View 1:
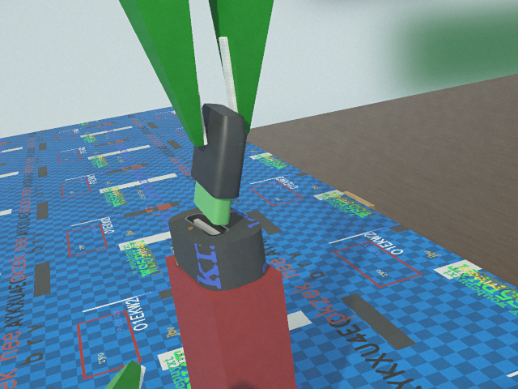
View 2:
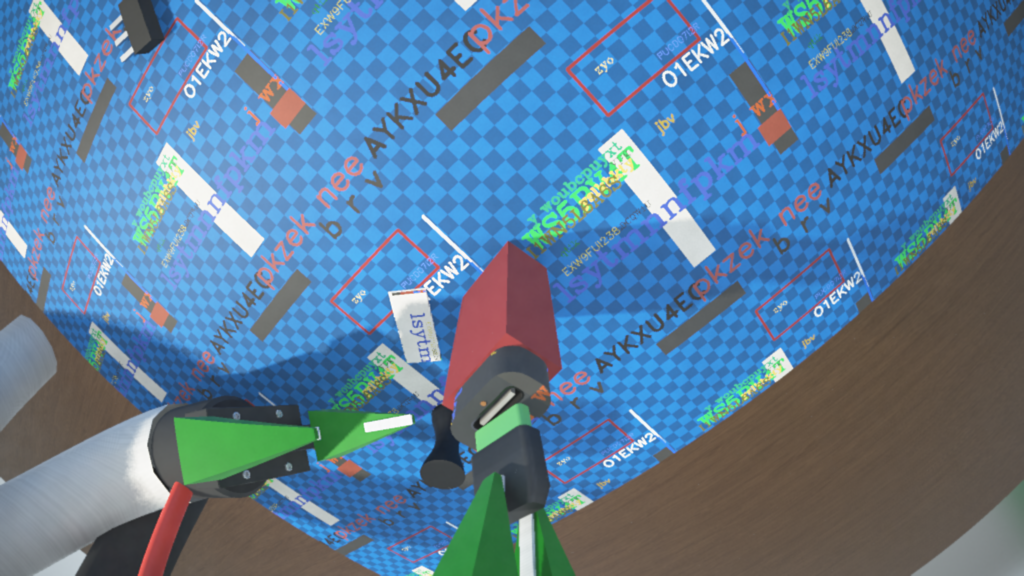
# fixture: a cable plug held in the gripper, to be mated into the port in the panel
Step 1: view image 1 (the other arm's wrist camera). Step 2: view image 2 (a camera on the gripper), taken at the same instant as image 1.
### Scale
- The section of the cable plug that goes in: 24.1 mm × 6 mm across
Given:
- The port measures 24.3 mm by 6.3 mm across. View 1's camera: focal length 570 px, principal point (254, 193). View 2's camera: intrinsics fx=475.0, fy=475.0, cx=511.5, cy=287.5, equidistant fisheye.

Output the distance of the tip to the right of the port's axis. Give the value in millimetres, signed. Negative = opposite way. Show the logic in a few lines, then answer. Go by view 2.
Tip at (501, 420), port at (496, 410)
Gap along the axis ≈ 3.7 mm
Pushed straight in, it lands at (501, 414)
Its miss has a component of 4.4 px right
Scale that way ≈ 2.77 px/mm
Offset = 4.4 / 2.77 = 1.6 mm
So: 1.6
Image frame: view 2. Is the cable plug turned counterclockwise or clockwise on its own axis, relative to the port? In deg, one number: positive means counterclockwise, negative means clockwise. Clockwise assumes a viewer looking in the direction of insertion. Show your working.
Across its tip, its midline runs from (479, 435) to (524, 404)
Matched to the port, that would run from (481, 436) to (522, 403)
So it's rolled about 6° clockwise
So: -6
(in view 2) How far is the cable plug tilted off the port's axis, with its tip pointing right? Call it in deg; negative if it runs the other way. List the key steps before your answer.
Tip at (501, 420)
30 mm back along its center line: (511, 496)
If it were straight, that would be at (499, 484)
The difference has a component of 12.8 px right
At about 3.19 px/mm, that's 12.8 / 3.19 = 4.0 mm
Its rear end leans asin(4.0 / 30) = 8° that way, so its tip points left
So: -8
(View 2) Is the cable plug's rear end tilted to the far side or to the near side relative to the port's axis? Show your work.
If it were straight, the cable plug would be seen about 42° from end-on
It's seen about 56° from end-on
Its rear end leans 56 - 42 = 14° to the far side, so its tip points to the near side
So: far side
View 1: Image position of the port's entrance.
(206, 223)
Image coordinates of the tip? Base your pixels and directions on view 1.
(210, 212)
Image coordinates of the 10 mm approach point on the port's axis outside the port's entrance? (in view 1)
(201, 197)
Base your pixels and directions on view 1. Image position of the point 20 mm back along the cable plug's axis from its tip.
(216, 158)
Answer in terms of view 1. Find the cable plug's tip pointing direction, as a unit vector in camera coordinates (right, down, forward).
[-0.14, 0.94, 0.30]
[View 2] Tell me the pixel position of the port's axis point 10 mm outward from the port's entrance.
(496, 429)
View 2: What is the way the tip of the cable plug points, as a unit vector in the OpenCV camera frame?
[-0.12, -0.64, 0.76]
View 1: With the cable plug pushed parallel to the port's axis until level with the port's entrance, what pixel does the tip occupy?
(211, 222)
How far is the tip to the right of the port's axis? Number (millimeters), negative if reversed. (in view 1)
2.2
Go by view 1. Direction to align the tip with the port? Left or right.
left
